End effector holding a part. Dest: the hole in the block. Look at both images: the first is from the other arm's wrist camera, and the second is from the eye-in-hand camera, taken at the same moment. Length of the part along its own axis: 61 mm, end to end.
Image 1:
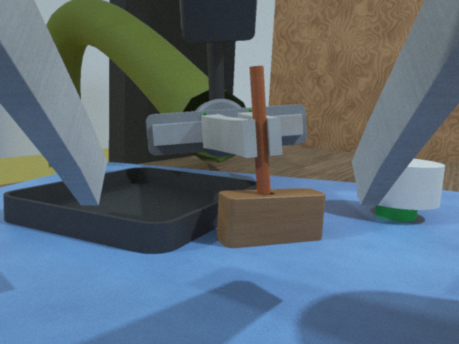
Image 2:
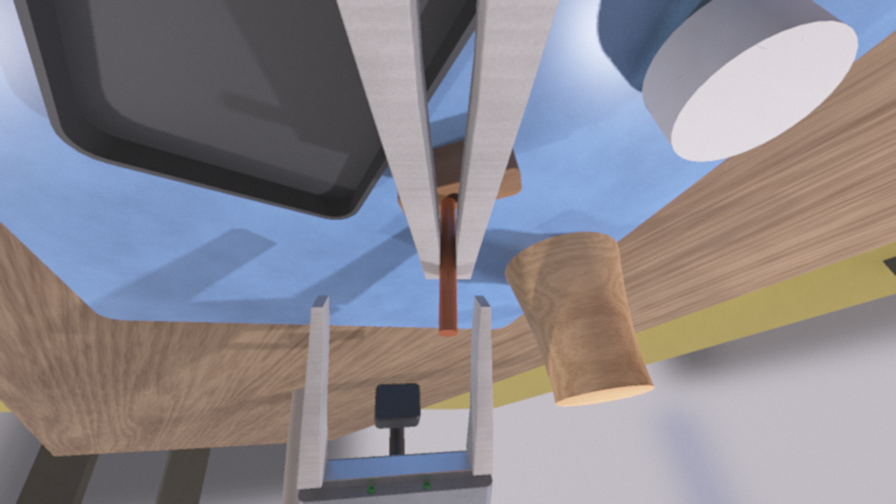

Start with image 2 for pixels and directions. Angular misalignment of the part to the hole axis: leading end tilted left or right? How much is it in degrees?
Right, 6°
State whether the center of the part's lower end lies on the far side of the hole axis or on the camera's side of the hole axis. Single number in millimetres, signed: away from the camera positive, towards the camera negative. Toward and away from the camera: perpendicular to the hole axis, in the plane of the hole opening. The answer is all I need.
1.8
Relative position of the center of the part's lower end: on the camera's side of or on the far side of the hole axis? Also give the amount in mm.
Far side, 1.8 mm
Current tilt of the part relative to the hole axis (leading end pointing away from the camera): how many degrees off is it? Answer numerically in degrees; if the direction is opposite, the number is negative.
3
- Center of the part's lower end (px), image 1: (263, 192)
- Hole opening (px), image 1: (267, 193)
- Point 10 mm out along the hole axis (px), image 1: (269, 173)
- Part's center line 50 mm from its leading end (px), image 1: (257, 90)
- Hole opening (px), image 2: (453, 198)
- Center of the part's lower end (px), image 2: (447, 202)
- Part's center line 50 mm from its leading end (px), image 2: (447, 303)
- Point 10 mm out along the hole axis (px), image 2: (456, 216)
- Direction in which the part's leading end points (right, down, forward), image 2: [0.00, -0.83, 0.56]
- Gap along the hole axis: 0.5 mm
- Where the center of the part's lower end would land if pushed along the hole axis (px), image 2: (447, 201)
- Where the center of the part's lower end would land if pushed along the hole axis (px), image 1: (263, 193)
